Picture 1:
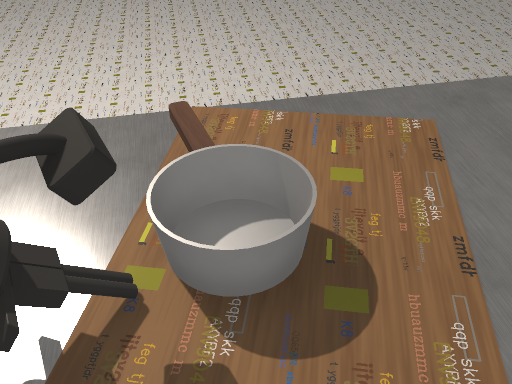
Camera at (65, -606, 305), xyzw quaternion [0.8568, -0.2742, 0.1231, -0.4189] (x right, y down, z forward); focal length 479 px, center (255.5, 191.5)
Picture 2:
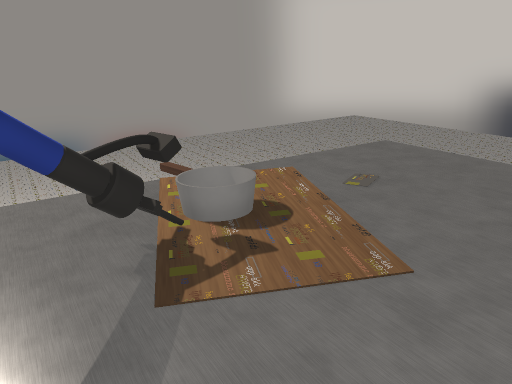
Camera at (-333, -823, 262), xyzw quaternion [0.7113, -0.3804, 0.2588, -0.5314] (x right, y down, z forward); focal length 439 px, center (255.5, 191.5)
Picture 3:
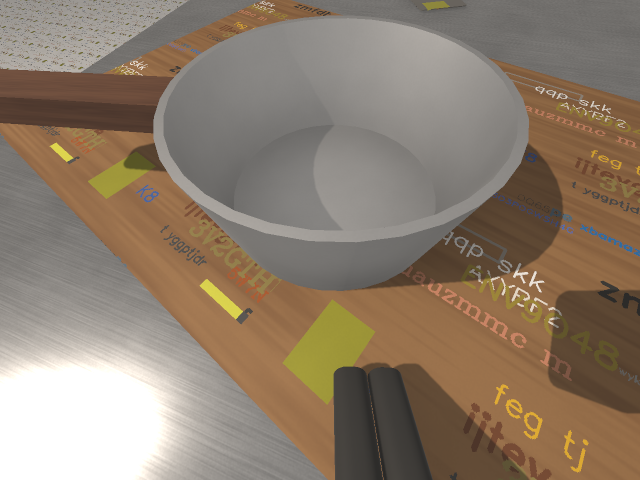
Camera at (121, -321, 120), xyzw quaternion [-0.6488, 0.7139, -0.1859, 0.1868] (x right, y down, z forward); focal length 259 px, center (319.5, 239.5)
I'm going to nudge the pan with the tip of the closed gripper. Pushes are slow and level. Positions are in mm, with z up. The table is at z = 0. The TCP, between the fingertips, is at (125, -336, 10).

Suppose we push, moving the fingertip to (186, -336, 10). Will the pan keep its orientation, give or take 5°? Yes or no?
Yes

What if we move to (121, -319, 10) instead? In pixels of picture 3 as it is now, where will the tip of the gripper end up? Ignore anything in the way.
(321, 395)
